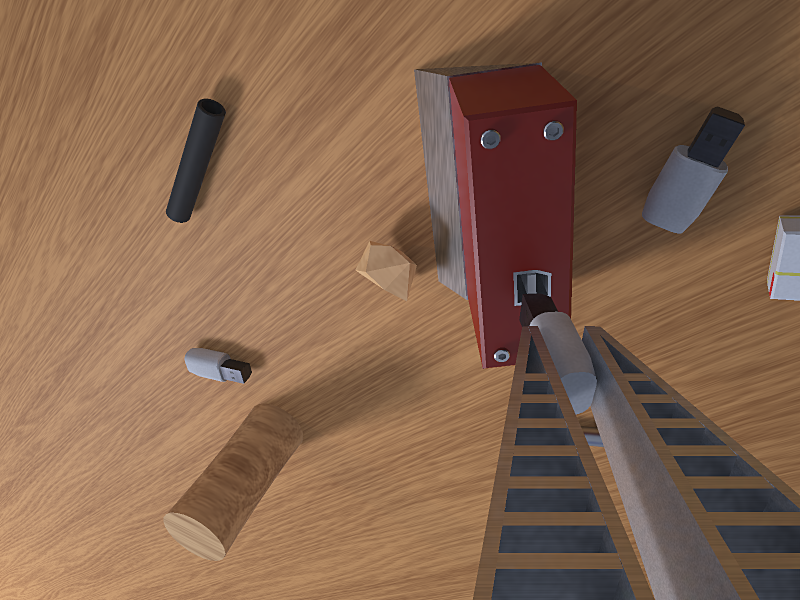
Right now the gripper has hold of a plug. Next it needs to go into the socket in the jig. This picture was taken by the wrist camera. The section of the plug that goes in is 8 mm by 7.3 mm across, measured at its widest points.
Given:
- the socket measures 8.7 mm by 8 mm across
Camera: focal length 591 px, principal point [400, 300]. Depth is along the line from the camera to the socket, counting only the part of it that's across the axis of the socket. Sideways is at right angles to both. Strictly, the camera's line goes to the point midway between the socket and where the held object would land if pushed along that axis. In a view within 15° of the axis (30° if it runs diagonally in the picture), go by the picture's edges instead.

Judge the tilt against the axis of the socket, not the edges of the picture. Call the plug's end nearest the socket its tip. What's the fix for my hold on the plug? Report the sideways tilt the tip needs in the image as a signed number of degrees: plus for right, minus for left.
2.1°
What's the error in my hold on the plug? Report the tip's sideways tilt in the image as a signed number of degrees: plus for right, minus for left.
-2.1°
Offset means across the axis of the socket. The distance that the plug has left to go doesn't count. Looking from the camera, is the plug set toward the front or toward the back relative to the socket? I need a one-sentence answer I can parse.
It is set toward the back.
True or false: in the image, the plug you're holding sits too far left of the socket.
True
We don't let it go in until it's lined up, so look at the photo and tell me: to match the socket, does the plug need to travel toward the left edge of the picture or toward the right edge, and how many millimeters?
Toward the right edge, 1.1 mm
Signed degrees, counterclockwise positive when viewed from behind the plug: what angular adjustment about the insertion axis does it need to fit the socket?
+7.7
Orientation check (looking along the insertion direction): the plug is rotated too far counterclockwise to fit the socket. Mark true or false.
False
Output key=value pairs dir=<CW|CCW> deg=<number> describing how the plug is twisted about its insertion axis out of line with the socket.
dir=CW deg=7.7
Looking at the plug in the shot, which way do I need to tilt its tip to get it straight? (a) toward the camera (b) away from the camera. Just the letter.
b
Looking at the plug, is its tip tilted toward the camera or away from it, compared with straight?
toward
